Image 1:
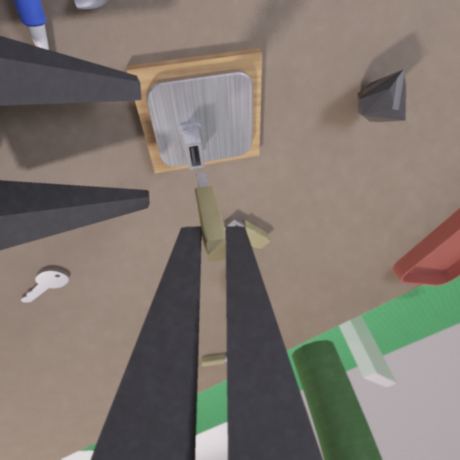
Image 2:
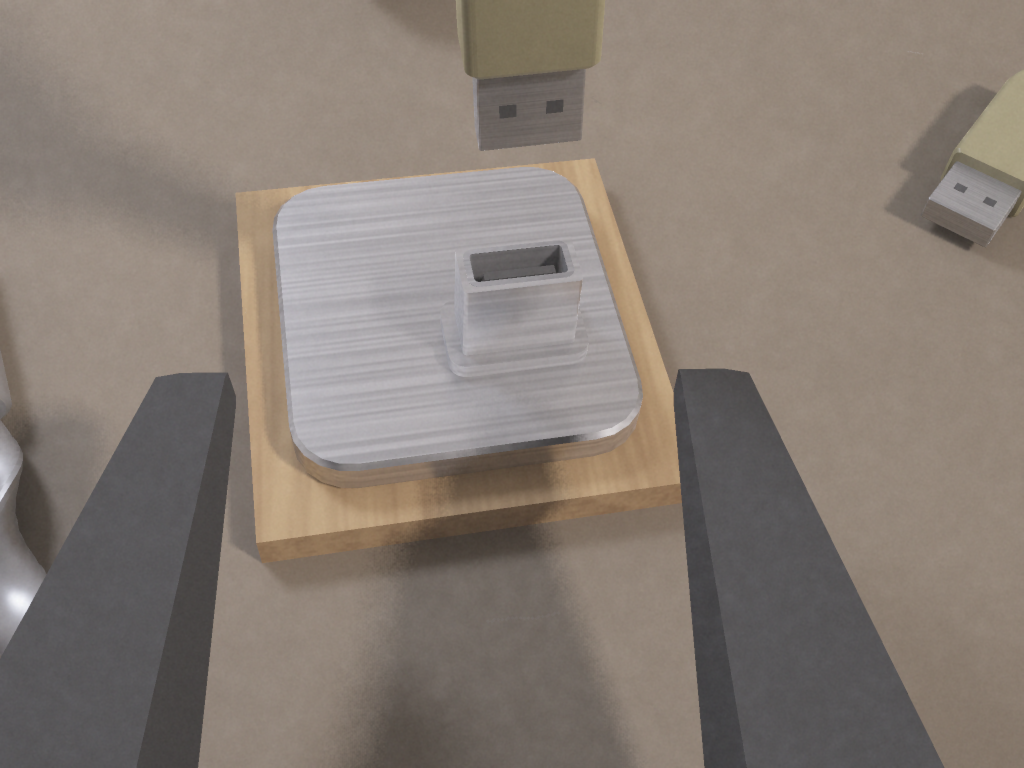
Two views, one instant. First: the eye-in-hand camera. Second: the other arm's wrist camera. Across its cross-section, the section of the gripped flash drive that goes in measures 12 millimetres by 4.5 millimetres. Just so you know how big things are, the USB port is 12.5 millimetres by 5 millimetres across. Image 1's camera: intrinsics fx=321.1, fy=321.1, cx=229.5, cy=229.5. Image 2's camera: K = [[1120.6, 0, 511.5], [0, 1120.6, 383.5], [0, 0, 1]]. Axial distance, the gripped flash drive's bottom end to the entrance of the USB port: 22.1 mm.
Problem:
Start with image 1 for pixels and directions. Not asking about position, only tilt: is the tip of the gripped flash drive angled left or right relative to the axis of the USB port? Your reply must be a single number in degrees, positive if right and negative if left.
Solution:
1
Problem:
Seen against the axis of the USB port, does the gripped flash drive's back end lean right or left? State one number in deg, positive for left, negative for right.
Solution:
1
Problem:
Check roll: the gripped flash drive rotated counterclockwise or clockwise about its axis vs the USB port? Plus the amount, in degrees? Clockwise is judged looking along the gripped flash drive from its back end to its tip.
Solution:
Clockwise, 2 degrees
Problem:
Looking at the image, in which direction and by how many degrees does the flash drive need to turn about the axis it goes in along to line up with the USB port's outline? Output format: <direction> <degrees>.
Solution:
counterclockwise 2
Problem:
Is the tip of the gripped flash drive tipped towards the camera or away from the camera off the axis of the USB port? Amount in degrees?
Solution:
Away, 3 degrees
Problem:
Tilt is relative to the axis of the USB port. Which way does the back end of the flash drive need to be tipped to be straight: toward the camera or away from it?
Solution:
The back end needs to be tipped away from the camera.
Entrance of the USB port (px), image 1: x=195, y=156
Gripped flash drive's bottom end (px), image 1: x=201, y=183
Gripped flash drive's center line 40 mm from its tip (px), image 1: x=215, y=243
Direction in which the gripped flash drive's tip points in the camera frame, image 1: [-0.19, -0.69, 0.69]
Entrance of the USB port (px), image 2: x=518, y=263
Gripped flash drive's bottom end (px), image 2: x=527, y=133
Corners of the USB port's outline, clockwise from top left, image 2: x=468, y=254, x=560, y=244, x=568, y=272, x=474, y=282
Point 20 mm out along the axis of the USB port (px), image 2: x=526, y=147
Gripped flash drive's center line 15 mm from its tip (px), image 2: x=528, y=26
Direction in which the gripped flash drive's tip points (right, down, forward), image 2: [0.01, 0.57, 0.82]
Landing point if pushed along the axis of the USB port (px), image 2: x=518, y=263
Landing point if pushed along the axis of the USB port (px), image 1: x=195, y=156
